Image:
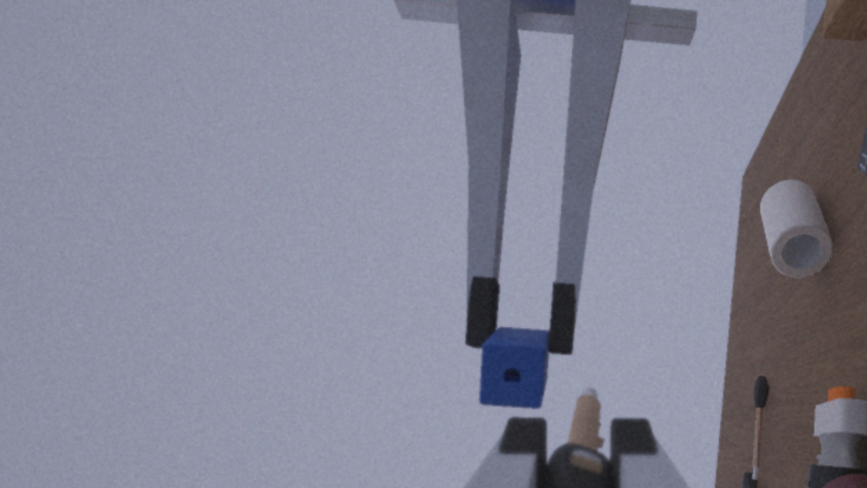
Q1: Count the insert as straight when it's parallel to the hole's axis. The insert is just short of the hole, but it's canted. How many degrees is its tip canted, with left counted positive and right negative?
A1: -3°
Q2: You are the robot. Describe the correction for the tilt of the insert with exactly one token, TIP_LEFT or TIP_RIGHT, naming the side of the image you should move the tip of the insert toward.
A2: TIP_LEFT
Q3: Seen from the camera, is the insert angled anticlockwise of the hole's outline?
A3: No
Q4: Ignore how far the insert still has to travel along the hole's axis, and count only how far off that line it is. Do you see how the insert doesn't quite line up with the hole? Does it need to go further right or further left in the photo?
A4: It needs to go further left.
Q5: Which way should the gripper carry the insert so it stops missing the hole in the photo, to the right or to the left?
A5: It should carry it to the left.
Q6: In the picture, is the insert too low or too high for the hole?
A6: It's too low in the picture.
